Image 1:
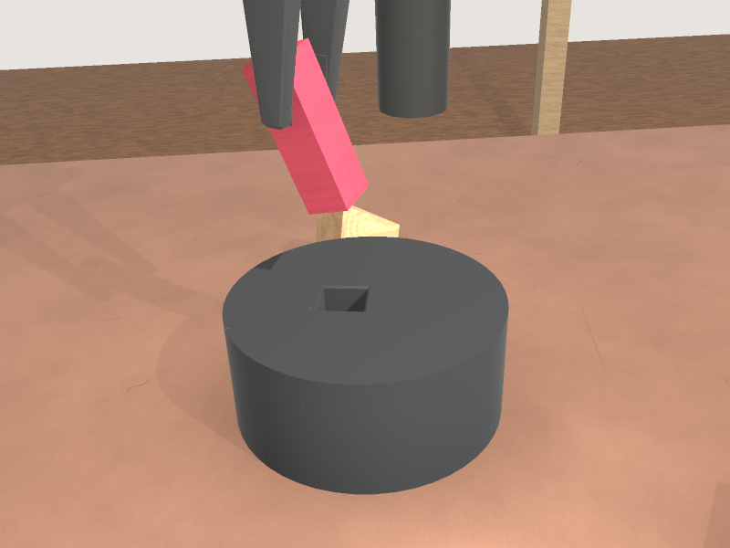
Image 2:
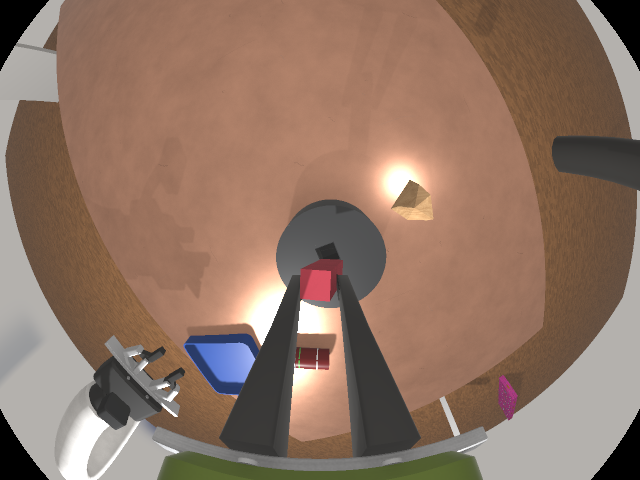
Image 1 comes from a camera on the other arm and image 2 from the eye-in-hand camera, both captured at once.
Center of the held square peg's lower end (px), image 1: [338, 199]
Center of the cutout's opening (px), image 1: [343, 298]
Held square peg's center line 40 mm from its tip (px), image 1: [295, 100]
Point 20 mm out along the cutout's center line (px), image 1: [340, 252]
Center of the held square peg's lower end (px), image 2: [331, 270]
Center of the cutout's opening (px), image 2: [327, 254]
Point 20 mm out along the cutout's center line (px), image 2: [328, 261]
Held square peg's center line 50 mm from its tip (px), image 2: [317, 282]
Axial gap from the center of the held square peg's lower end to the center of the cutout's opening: 40.0 mm
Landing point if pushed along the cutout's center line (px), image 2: [330, 252]
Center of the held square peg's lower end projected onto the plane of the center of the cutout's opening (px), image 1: [343, 294]
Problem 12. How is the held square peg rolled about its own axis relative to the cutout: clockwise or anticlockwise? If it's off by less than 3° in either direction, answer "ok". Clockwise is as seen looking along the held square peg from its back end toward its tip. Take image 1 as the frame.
Clockwise
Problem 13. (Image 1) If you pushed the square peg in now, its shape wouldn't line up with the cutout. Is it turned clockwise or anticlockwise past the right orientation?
It's turned clockwise past it.
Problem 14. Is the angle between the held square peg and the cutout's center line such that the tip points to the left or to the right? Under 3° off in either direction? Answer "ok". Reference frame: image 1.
Right
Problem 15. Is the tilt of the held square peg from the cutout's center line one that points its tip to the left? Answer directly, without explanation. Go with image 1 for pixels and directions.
No
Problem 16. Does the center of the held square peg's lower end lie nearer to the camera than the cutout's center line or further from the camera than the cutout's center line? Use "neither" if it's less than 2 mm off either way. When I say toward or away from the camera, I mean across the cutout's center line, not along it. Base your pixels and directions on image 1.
Further
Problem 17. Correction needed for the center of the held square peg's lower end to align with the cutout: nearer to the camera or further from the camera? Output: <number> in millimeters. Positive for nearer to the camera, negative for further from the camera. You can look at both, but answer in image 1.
+3.1
